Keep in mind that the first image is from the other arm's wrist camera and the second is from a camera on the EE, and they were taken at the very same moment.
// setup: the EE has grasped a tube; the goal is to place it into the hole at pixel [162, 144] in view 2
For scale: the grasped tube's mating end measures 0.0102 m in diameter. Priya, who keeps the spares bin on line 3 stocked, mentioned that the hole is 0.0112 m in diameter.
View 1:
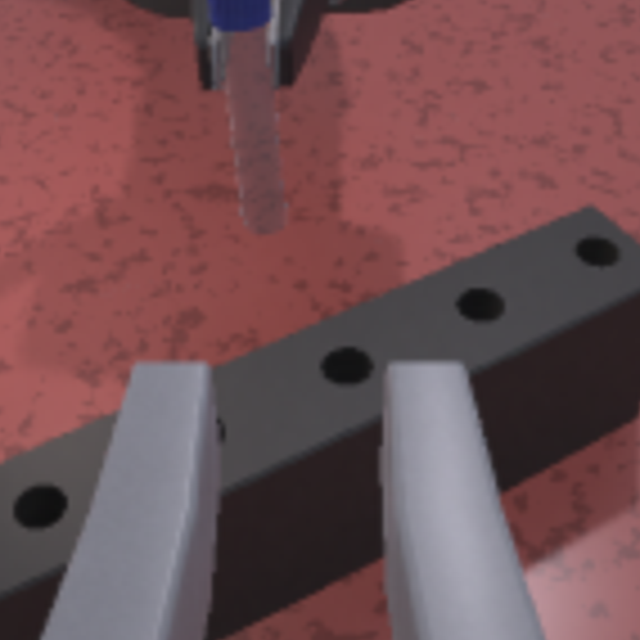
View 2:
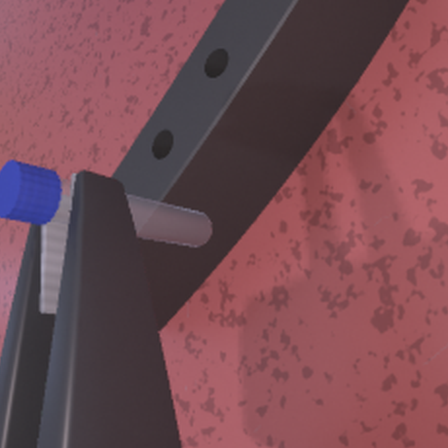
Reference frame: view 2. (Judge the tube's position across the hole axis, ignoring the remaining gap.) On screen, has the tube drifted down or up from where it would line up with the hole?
Down
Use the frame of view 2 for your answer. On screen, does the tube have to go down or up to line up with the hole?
Up
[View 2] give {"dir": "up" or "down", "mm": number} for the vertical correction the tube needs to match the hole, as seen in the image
{"dir": "up", "mm": 22}
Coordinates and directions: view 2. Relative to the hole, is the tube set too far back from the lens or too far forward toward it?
Too far forward toward the lens, 38 mm.
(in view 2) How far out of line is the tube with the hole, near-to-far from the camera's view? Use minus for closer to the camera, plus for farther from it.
-38 mm
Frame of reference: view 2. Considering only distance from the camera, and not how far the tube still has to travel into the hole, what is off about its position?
It is too close to the camera
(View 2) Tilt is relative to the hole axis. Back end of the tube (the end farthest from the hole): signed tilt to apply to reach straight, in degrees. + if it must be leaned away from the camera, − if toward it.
3°
